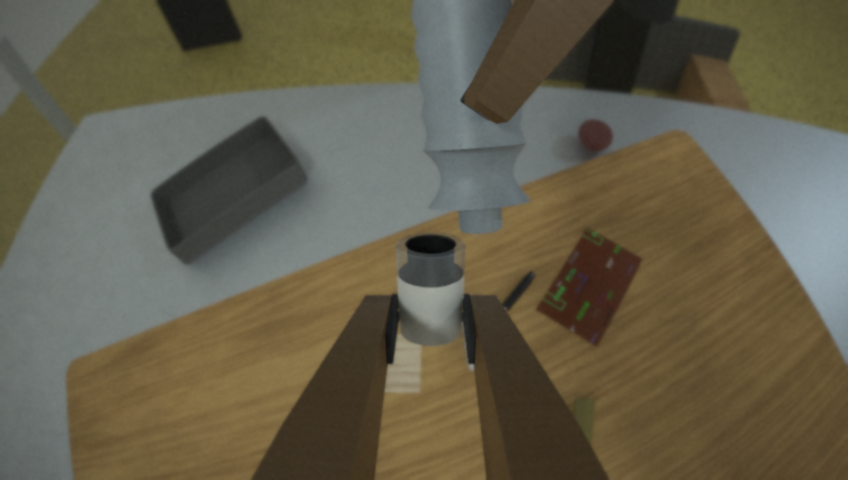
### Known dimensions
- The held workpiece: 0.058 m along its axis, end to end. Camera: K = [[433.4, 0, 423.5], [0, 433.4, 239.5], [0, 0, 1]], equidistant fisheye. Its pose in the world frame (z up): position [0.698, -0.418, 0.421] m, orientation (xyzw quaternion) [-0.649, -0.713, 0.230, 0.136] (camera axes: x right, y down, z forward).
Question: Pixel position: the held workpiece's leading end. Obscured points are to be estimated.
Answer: (481, 228)
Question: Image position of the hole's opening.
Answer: (430, 243)
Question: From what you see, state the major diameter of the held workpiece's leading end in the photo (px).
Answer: 41
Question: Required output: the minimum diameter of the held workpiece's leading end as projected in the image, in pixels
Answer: 10
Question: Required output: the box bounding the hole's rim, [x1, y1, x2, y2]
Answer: [407, 235, 454, 253]
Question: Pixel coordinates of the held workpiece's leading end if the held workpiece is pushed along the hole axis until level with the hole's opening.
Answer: (480, 233)
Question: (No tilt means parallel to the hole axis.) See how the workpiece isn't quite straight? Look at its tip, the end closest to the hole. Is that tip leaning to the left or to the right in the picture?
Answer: Right
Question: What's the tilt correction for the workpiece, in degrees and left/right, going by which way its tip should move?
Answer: 6° left
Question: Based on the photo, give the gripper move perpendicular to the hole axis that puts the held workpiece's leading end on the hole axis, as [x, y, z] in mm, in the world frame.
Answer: [6.6, -11.6, 5.2]
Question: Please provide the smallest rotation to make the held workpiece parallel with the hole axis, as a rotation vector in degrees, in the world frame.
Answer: [-5, 6, -4]
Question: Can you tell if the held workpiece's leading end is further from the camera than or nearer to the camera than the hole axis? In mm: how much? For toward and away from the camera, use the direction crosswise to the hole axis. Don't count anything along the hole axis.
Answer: 7.4 mm further
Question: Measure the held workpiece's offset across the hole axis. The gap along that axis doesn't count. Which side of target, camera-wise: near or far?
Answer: Far.
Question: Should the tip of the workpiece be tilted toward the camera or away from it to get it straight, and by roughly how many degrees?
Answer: Away from the camera, 7°
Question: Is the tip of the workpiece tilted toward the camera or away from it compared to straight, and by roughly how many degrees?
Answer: Toward the camera, 7°
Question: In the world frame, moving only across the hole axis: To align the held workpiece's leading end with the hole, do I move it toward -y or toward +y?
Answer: -y
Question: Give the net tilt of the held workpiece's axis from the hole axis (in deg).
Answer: 9
